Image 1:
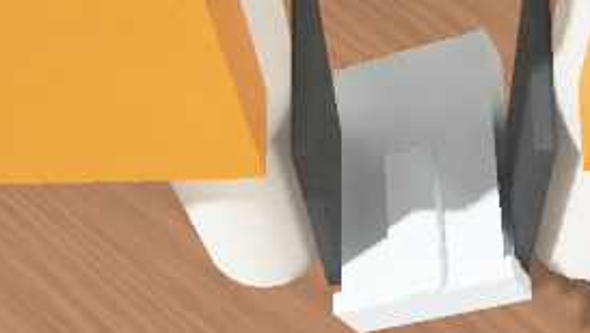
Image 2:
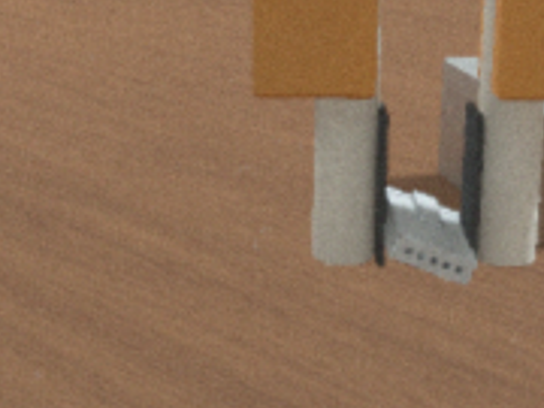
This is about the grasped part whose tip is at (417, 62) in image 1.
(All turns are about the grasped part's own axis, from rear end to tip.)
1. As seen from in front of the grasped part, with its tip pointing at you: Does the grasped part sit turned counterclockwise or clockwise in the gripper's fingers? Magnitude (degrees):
Clockwise, 21°
